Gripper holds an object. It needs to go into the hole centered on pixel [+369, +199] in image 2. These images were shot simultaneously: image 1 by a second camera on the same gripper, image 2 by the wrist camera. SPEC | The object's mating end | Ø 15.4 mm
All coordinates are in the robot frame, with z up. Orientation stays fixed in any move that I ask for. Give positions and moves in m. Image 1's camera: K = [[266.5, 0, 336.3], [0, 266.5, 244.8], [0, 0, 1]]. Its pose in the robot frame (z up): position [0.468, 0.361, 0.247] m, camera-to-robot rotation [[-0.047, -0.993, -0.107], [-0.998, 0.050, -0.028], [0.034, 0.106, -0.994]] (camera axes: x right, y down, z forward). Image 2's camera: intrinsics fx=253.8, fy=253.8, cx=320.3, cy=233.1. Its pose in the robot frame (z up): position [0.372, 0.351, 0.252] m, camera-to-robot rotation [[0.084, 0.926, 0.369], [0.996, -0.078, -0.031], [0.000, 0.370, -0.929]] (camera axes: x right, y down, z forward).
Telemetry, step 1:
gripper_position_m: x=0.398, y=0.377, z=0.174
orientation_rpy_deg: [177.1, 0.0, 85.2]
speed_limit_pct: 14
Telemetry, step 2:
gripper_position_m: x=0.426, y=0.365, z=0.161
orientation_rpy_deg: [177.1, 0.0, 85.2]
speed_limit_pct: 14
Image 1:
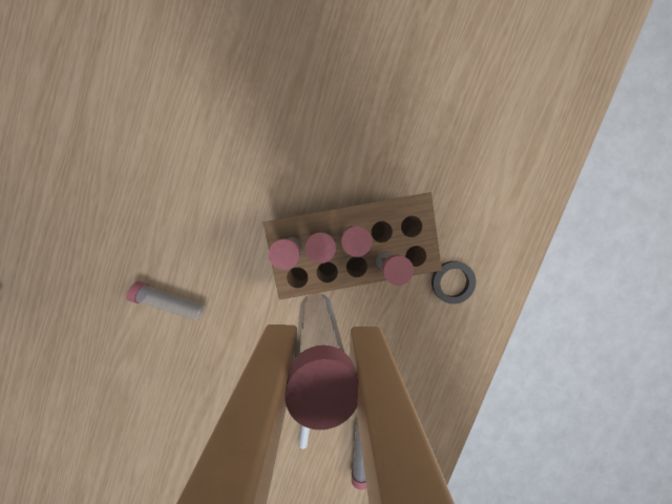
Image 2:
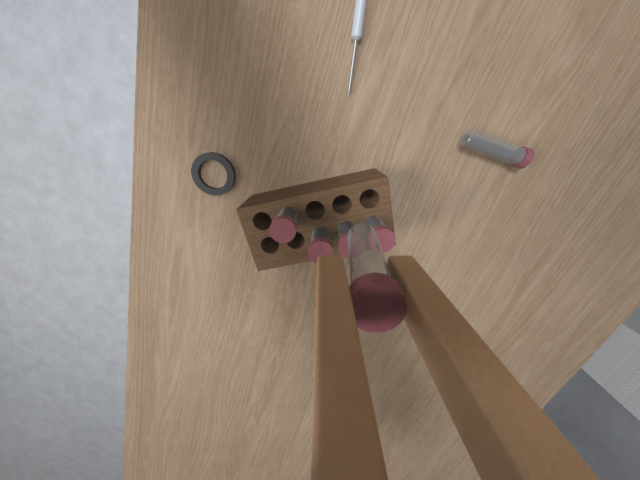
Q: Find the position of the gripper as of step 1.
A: x=0.398, y=0.377, z=0.174

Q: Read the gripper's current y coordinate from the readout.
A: 0.365 m
